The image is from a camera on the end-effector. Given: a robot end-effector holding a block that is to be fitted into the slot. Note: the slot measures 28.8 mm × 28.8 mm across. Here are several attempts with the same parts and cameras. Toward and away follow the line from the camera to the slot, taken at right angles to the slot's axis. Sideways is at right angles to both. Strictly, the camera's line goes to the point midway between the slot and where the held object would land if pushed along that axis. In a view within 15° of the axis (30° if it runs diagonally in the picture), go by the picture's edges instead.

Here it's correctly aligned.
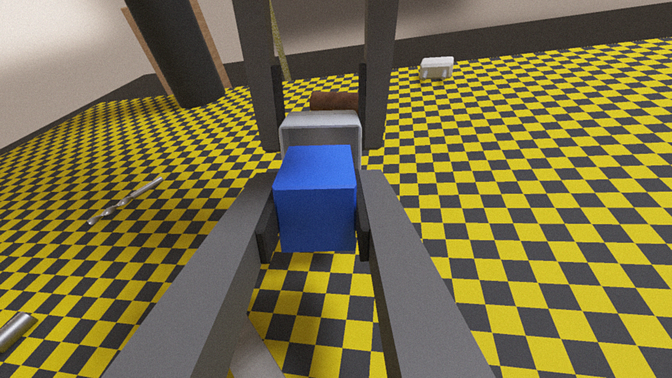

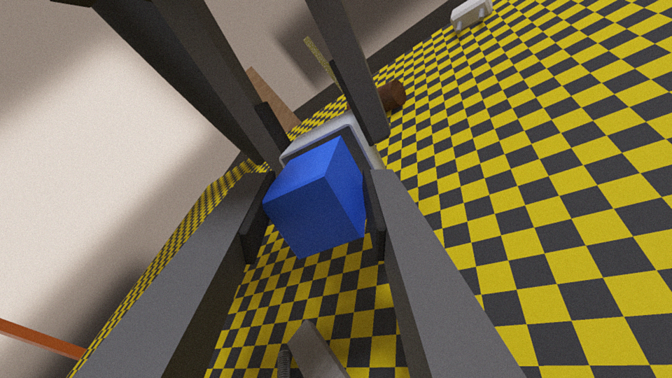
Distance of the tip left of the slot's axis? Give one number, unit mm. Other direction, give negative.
1.7

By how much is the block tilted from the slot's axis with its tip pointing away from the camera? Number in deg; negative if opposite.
0

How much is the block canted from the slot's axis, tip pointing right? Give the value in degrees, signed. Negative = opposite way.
0

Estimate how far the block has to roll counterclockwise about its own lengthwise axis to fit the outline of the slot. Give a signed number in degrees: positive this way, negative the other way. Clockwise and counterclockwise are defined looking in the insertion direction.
0

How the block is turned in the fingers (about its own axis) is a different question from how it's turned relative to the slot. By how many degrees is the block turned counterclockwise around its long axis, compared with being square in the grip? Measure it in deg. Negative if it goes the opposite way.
27

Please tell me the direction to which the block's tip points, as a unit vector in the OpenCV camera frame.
[0.13, -0.46, 0.88]

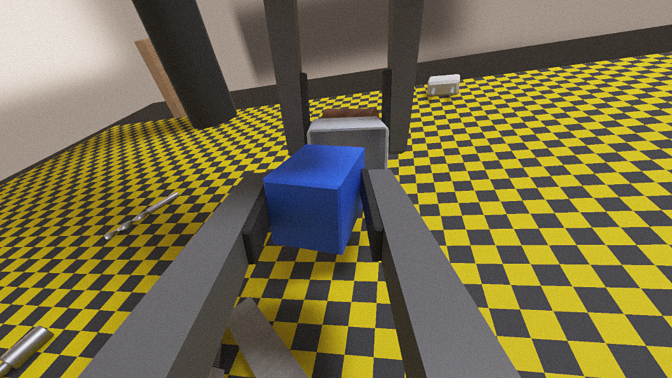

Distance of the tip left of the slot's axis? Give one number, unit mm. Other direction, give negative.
5.1

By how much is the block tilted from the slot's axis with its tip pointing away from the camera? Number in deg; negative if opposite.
-2

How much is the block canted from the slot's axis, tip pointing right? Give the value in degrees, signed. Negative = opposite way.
17

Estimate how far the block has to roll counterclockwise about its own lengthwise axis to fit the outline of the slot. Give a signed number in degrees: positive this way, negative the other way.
1

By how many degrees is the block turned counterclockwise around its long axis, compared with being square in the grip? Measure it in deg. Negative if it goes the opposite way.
0

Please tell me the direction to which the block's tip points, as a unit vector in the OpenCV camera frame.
[0.28, -0.43, 0.86]

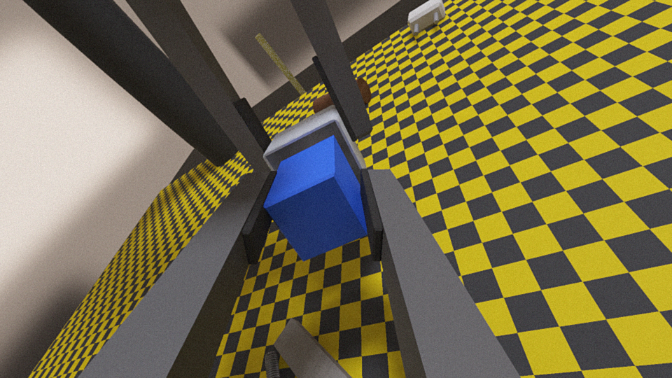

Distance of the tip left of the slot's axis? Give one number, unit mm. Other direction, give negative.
-1.0

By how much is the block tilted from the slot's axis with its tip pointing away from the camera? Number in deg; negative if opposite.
0

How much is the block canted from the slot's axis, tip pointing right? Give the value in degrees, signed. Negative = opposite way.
0

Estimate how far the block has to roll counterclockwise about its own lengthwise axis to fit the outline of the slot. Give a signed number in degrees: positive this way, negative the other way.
0

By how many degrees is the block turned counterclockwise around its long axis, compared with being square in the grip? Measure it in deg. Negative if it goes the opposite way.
26

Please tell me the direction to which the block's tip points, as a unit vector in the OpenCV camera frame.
[-0.02, -0.46, 0.89]

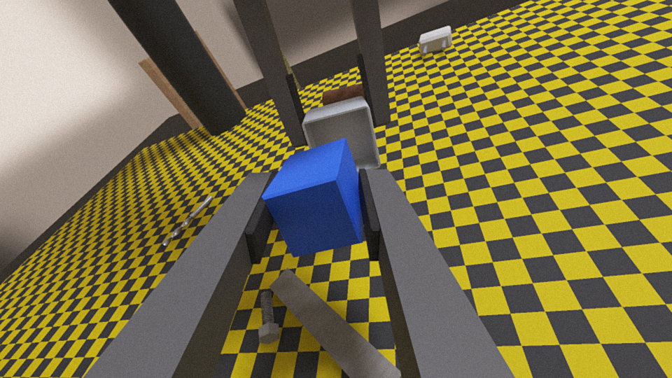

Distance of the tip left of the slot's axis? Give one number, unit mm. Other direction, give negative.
6.6

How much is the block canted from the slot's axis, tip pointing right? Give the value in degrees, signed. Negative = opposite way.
6

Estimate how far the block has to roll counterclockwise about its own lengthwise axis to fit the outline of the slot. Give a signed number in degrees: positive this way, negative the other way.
-5

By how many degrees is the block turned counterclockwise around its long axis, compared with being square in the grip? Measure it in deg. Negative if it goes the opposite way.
18

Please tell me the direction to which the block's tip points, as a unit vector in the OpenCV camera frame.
[0.10, -0.46, 0.88]

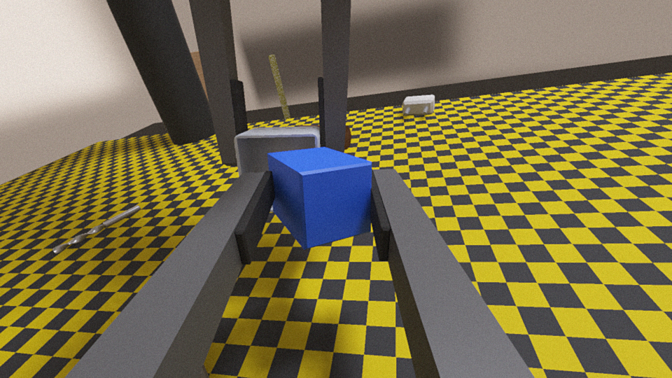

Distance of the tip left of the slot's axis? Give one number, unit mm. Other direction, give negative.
-7.0

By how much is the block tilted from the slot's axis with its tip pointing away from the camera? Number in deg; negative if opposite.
16

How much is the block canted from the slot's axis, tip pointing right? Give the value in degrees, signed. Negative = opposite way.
-22

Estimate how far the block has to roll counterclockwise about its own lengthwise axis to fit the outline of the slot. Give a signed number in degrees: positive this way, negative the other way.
0

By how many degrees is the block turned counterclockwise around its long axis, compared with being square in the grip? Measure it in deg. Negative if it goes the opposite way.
0

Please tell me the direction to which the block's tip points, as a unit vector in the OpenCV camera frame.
[-0.46, -0.26, 0.85]

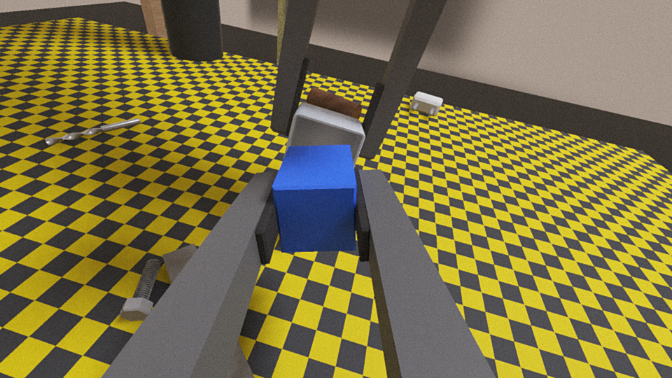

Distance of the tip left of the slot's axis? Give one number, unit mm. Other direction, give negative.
-0.6

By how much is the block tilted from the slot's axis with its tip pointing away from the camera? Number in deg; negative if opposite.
0

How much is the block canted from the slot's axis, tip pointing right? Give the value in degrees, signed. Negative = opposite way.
0

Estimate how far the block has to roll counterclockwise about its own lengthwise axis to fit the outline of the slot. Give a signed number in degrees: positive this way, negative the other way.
-19

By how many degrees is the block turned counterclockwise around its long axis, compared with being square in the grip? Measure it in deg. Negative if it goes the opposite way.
0

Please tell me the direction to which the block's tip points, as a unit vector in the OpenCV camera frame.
[-0.01, -0.46, 0.89]

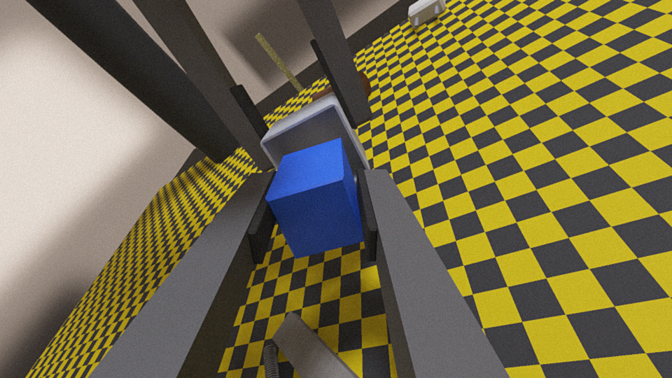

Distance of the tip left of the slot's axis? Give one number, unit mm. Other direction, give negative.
-2.2

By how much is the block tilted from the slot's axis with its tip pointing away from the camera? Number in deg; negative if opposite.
0

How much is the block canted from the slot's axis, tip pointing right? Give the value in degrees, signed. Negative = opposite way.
0

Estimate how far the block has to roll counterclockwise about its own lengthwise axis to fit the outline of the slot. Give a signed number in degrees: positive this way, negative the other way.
9

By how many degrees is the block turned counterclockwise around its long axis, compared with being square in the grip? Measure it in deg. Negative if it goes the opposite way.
16

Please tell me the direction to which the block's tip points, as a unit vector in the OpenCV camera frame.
[-0.01, -0.46, 0.89]
